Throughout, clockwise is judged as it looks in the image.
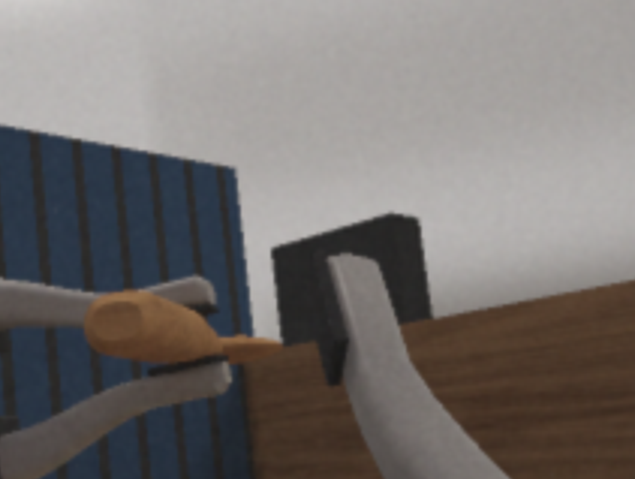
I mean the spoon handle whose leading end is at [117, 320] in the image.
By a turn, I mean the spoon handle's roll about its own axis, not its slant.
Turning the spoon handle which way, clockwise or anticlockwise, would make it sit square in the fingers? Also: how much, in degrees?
Anticlockwise, 4.9°
